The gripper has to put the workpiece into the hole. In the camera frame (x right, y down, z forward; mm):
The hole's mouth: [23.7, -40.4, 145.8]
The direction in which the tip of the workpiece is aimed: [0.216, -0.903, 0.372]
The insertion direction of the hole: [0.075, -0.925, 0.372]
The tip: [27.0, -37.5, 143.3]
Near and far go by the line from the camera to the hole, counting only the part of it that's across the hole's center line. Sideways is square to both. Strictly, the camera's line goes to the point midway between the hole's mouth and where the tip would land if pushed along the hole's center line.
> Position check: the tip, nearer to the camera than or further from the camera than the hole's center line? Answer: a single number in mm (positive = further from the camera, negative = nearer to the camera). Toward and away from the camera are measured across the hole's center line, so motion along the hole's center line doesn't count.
-0.7
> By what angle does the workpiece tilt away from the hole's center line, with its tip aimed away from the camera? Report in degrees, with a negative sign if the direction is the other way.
2
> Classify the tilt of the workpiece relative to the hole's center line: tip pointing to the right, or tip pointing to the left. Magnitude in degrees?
8° right
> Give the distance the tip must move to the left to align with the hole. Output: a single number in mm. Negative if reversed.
3.7
